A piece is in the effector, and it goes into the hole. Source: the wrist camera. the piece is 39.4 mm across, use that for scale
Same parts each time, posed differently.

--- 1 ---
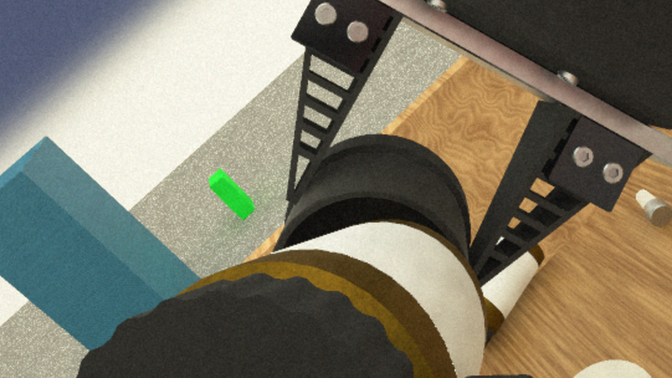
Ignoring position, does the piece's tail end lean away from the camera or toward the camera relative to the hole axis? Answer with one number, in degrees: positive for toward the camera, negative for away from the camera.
19
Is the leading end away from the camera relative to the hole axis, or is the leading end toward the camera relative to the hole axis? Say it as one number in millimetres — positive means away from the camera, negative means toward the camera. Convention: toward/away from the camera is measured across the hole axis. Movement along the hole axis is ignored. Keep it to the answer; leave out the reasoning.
1.3
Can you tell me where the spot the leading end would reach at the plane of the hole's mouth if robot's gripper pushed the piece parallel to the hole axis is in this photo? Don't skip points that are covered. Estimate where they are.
(393, 295)
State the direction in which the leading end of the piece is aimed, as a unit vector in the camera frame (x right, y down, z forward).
[0.17, 0.17, 0.97]

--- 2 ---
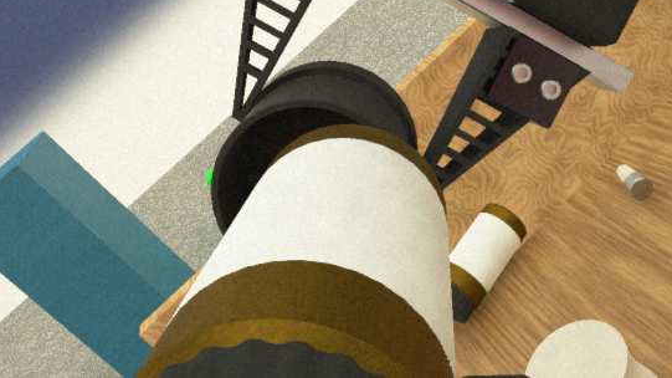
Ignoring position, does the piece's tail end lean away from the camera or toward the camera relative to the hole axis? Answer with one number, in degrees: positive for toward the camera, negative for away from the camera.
0
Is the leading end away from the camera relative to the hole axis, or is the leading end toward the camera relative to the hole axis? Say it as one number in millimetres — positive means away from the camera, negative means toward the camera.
-4.1
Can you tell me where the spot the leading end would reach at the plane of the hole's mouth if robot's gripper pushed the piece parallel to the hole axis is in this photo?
(356, 194)
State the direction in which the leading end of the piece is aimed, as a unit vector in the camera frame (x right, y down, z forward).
[0.04, -0.17, 0.98]

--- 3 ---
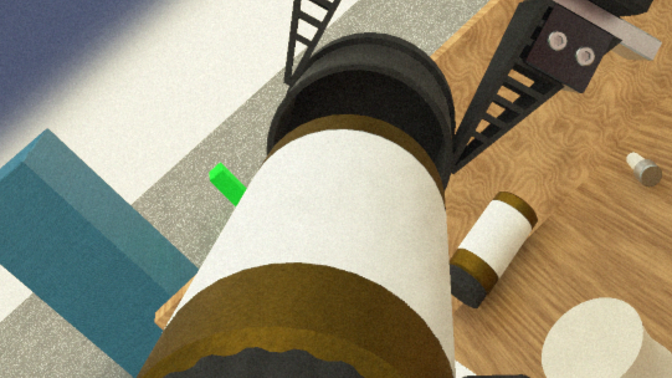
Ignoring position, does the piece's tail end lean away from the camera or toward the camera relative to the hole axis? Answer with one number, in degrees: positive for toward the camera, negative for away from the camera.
-2
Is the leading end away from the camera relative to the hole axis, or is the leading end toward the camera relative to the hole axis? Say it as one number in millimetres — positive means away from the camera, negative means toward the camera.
2.5
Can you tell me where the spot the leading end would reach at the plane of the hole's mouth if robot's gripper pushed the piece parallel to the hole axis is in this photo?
(360, 165)
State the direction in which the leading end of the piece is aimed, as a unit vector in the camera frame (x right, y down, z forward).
[0.04, -0.21, 0.98]

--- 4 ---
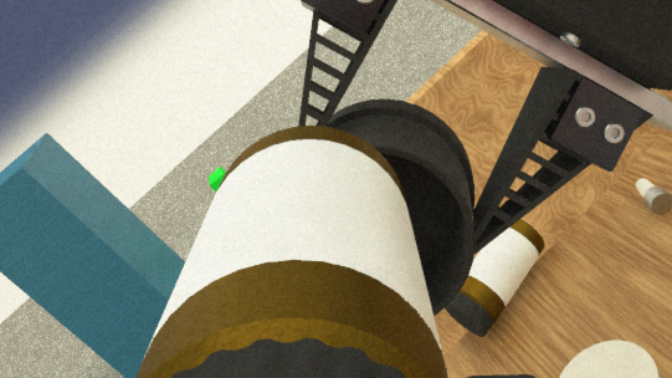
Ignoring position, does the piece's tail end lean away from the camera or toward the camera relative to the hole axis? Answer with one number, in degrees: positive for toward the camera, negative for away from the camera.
2
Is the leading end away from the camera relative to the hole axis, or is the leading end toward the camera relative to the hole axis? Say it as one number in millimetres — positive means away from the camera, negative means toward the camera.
-6.7
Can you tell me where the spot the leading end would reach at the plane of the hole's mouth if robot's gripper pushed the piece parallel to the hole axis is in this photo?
(318, 196)
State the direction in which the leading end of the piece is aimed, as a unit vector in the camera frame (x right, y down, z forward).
[-0.08, -0.17, 0.98]

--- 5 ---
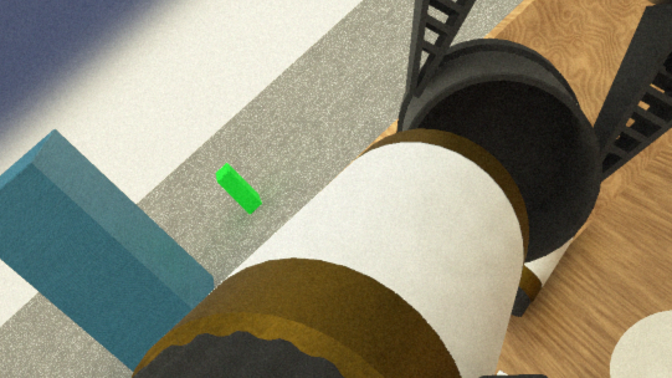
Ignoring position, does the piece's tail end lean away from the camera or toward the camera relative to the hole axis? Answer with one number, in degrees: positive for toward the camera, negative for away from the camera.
2
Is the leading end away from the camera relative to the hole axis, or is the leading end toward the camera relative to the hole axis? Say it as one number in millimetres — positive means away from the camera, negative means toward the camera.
3.8
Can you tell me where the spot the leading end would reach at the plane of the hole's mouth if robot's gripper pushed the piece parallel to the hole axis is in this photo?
(432, 197)
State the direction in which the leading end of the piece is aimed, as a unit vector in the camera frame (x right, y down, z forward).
[0.29, -0.16, 0.94]

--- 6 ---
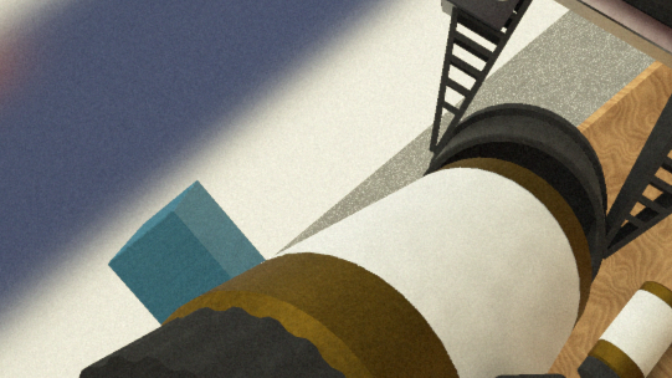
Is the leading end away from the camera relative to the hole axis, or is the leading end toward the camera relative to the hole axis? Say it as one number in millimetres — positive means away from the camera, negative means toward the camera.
-2.3
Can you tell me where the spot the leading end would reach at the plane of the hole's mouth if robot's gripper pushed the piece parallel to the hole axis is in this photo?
(504, 220)
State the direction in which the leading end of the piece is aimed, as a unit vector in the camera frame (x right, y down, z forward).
[0.47, -0.06, 0.88]

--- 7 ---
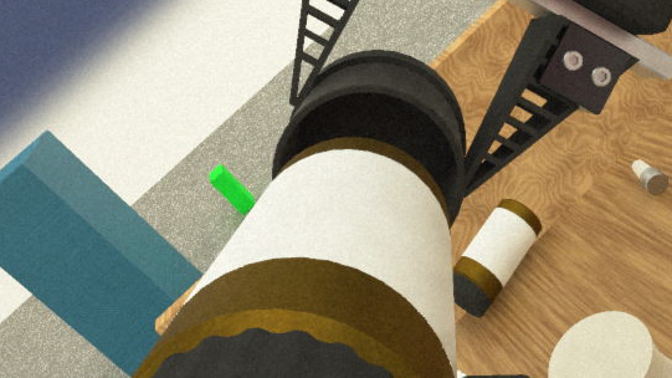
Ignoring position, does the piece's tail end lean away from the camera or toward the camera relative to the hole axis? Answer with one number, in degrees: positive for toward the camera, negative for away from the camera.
3
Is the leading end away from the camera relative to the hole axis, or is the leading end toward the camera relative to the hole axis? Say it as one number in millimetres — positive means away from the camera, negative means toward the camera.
4.6
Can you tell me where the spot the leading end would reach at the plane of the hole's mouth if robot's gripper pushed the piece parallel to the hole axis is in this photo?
(362, 198)
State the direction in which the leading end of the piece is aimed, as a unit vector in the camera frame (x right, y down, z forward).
[0.06, -0.12, 0.99]
